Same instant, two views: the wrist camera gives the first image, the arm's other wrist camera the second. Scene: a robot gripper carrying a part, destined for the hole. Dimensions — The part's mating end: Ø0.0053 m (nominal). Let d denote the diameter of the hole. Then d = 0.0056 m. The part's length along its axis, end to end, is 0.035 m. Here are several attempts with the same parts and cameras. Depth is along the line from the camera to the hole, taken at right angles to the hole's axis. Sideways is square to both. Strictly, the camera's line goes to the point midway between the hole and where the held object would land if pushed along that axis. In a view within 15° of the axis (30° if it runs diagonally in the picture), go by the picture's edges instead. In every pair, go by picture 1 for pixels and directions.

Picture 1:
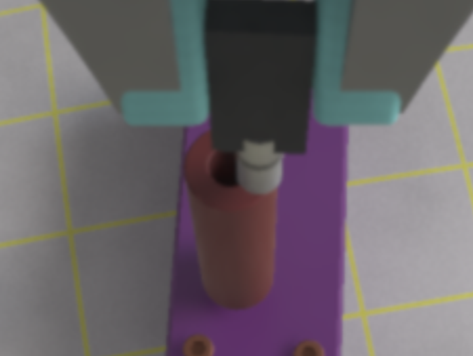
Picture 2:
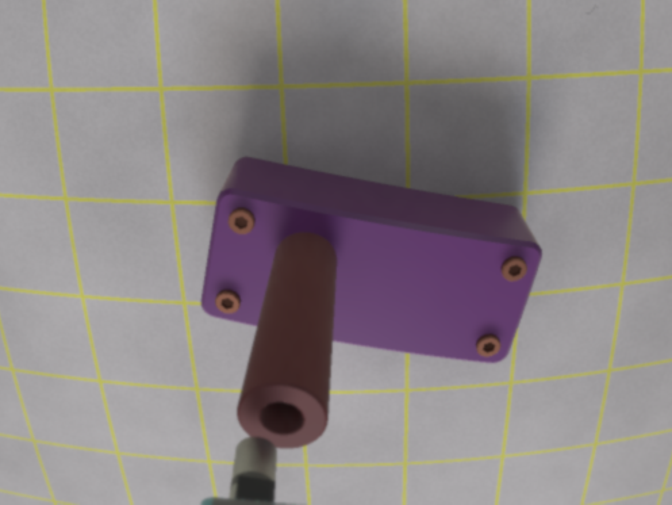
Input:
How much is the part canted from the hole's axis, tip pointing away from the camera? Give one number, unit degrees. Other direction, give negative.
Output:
-3.1
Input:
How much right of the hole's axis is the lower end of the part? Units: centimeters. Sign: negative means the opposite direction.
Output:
0.35
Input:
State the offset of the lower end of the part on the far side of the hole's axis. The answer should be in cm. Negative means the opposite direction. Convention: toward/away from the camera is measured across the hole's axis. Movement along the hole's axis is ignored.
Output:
-0.27
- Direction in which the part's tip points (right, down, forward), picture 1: [-0.01, 0.28, 0.96]
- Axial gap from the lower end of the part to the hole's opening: 0.31 cm

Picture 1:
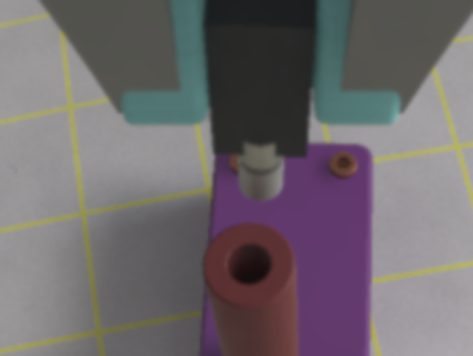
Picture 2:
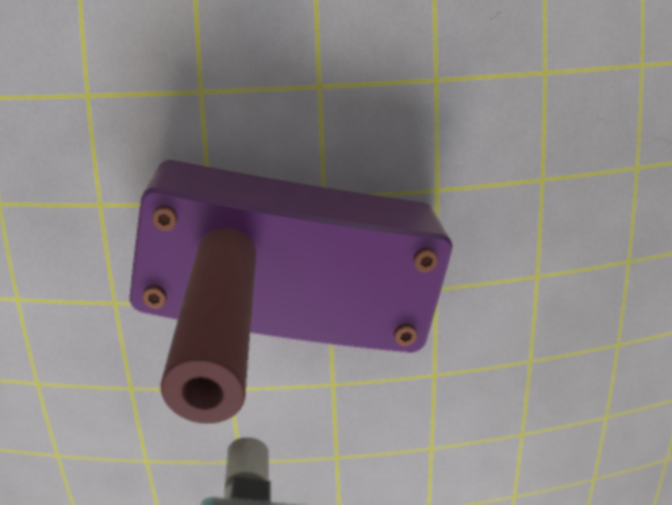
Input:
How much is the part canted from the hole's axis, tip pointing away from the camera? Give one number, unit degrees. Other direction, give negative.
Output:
-0.3
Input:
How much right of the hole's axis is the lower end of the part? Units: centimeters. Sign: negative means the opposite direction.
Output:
0.26
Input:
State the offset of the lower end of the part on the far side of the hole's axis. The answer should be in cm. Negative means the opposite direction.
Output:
0.65
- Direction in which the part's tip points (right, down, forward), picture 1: [0.00, 0.32, 0.95]
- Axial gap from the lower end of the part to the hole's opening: 0.91 cm

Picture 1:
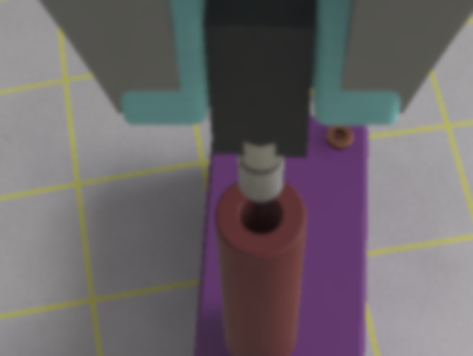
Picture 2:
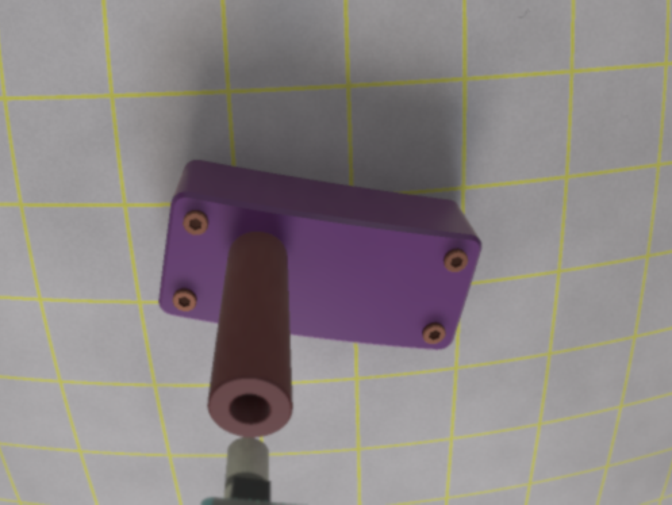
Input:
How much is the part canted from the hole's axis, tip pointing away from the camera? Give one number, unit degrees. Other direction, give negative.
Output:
0.0
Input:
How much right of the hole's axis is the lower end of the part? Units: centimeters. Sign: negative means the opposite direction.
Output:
0.00
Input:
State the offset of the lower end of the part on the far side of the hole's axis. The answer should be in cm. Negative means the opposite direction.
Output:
0.00
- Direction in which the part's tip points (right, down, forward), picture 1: [0.00, 0.32, 0.95]
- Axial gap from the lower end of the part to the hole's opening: 0.87 cm

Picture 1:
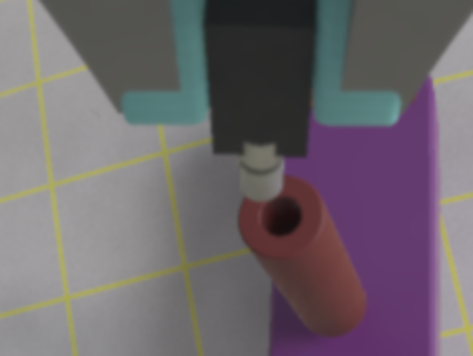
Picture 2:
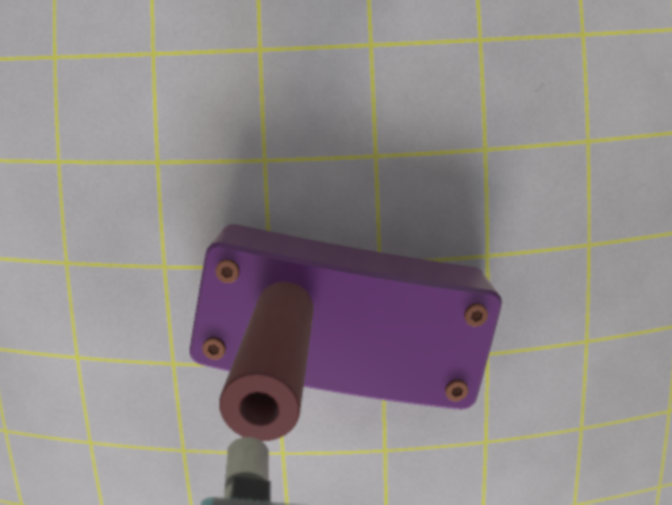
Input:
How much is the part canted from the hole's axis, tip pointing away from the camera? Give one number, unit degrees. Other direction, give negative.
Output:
-0.4
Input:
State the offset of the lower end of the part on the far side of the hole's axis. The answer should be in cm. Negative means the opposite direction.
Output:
0.00
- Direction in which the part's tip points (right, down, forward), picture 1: [0.00, 0.32, 0.95]
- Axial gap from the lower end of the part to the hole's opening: 1.25 cm

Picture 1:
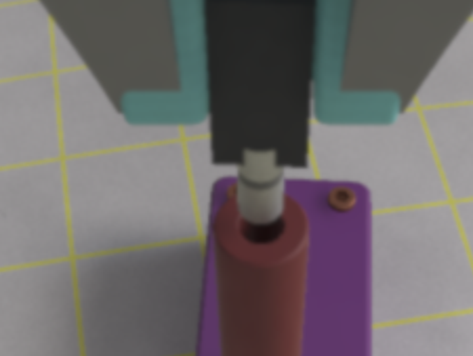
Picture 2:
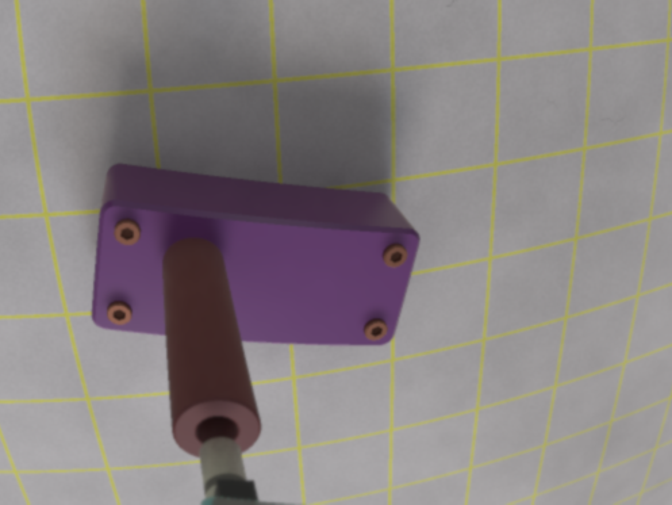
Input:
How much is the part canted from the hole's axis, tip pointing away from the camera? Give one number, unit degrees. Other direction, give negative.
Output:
0.1
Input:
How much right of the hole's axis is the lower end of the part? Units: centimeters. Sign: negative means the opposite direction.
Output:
-0.01
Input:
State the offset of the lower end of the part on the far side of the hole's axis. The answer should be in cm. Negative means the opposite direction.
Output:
-0.01
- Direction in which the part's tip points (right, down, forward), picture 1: [0.00, 0.48, 0.88]
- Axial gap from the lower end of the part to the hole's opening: 0.39 cm

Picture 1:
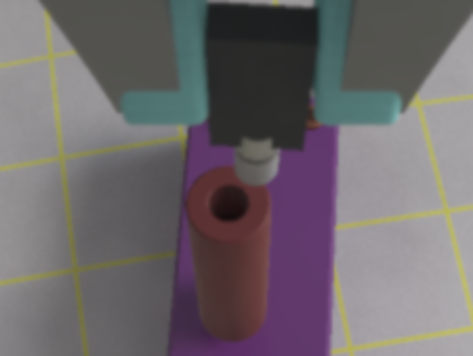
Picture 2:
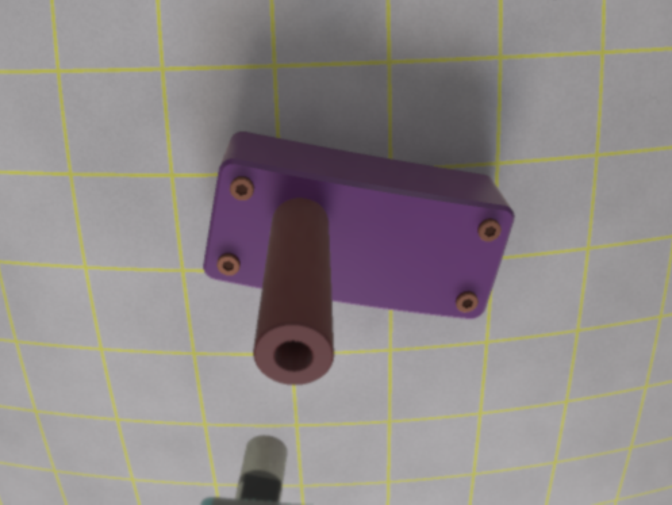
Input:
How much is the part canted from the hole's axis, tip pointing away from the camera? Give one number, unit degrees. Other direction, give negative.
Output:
3.3
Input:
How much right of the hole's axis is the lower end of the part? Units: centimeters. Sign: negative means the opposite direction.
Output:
0.36
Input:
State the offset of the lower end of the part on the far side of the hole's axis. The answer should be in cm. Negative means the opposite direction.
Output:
-0.26
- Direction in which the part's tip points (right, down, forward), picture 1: [-0.02, 0.22, 0.98]
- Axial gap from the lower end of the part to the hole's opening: 1.67 cm
